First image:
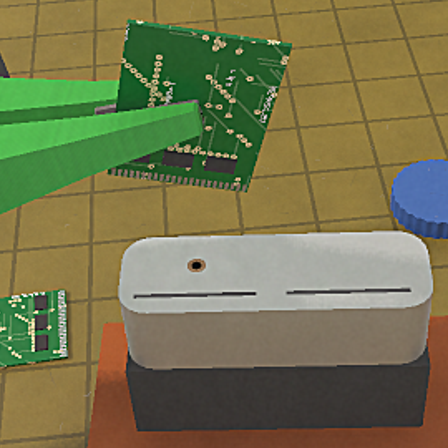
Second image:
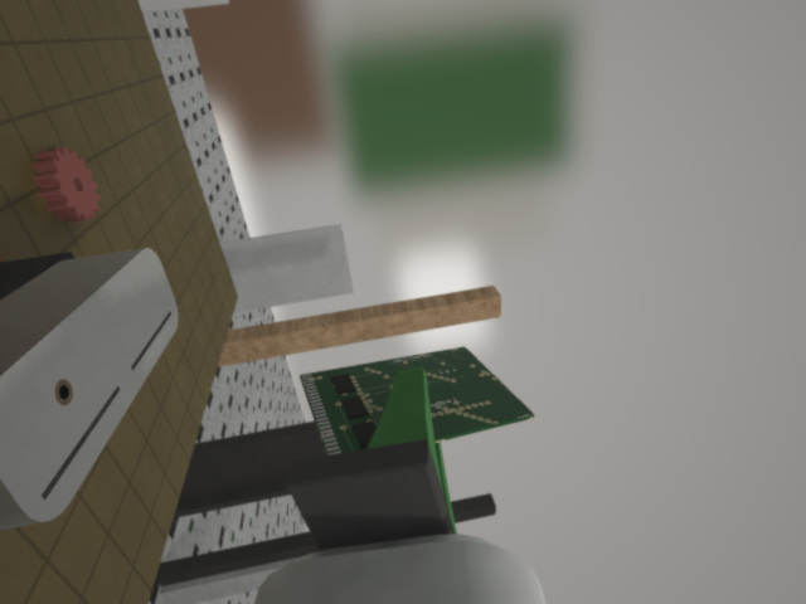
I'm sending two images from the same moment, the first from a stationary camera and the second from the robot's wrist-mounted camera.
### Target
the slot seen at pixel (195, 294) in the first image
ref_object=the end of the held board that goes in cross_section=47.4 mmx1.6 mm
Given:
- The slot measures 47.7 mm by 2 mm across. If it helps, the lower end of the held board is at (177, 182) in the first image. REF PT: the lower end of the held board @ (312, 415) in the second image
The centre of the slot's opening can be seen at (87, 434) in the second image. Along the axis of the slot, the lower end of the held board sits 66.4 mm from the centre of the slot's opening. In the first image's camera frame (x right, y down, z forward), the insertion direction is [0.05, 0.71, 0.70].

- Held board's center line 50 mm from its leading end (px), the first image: (200, 78)
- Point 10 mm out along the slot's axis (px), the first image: (193, 277)
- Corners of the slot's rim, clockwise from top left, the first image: (134, 294), (256, 291), (256, 295), (133, 298)
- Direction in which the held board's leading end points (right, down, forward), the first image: [-0.18, 0.58, 0.80]
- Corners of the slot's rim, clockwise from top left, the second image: (118, 385), (120, 389), (44, 500), (41, 495)
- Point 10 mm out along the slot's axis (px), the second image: (121, 427)
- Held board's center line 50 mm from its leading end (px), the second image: (451, 387)
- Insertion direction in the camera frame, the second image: [-0.98, 0.17, -0.09]
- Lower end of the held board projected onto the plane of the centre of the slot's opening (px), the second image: (97, 456)
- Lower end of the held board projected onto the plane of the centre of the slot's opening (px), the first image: (192, 311)
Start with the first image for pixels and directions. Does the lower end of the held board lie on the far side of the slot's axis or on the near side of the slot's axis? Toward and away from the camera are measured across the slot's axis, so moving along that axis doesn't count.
Near side
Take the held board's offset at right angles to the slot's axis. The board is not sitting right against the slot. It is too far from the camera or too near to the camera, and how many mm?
Too near to the camera, by 8.4 mm.
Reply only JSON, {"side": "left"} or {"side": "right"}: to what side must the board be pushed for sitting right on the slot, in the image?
{"side": "right"}
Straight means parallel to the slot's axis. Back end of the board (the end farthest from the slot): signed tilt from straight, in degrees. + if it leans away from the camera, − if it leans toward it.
-10.8°
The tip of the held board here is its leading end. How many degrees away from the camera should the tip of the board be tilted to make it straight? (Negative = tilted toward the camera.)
-10.8°
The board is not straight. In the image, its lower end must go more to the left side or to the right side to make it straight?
right
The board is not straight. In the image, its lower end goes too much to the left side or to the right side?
left
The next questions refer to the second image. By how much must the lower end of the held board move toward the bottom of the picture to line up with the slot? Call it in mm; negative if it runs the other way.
-7.1
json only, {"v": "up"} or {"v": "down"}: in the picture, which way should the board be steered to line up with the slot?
{"v": "up"}
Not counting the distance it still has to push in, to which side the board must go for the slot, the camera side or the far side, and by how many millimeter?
To the camera side, 4.6 mm.
